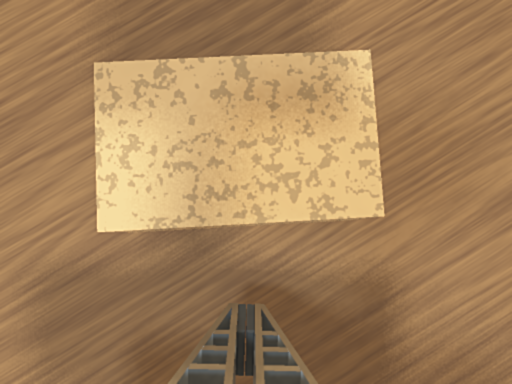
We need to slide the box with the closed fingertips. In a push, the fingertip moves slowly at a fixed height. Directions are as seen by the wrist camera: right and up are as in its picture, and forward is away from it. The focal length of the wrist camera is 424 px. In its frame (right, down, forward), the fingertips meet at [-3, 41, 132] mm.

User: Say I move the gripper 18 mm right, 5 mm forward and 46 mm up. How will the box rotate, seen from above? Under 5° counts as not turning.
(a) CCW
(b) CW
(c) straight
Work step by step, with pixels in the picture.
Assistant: The push goes from [245, 324] to [302, 175].
In the picture, it goes mostly up.
The center of mass is at [239, 152].
The push's line passes right of the center of mass.
Pushing up, right of the center of mass, turns it counterclockwise.
Answer: a

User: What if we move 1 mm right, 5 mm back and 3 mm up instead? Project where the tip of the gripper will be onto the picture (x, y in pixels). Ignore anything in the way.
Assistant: [248, 321]
